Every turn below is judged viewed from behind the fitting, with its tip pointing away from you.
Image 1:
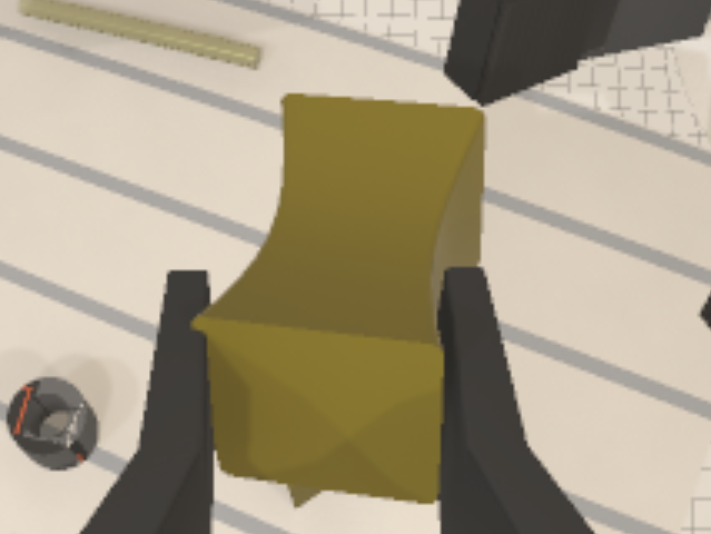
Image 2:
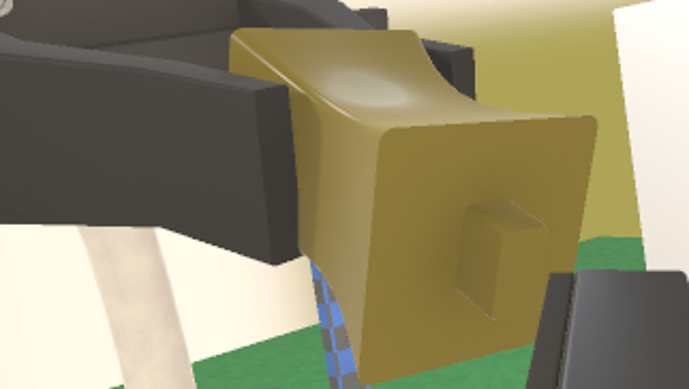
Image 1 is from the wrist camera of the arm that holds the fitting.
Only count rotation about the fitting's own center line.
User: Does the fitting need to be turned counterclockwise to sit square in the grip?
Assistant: No

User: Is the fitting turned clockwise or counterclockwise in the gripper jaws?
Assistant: Counterclockwise
